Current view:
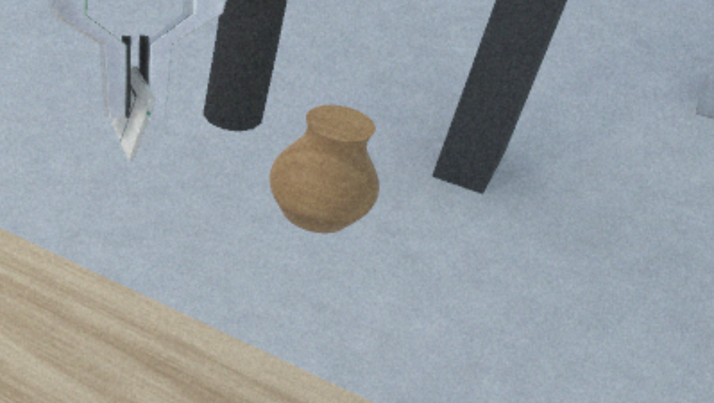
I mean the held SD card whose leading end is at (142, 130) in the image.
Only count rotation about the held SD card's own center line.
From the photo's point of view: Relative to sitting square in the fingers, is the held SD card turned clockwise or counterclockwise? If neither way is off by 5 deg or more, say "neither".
clockwise
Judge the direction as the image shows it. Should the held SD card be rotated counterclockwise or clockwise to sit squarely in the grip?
counterclockwise
